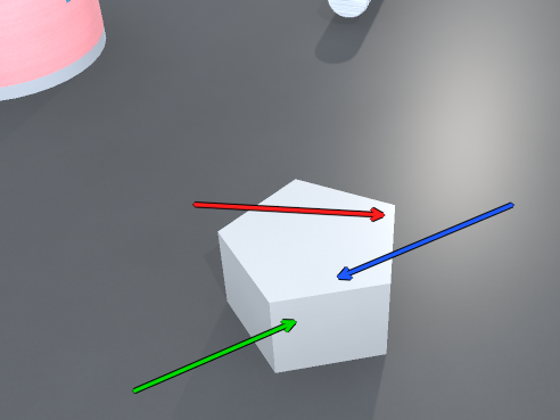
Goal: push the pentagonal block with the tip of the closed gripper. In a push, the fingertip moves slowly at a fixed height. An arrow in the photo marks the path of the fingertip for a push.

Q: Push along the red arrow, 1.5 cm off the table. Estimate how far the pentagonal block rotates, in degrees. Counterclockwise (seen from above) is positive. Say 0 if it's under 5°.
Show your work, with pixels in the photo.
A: The push goes from (195, 204) to (381, 214).
In the photo, it goes mostly right.
The center of mass is at (314, 273). Projected to the push's height, it's at (314, 264).
The push's line passes above the center of mass.
Pushing right, above the center of mass, turns it clockwise.
Answer: -43
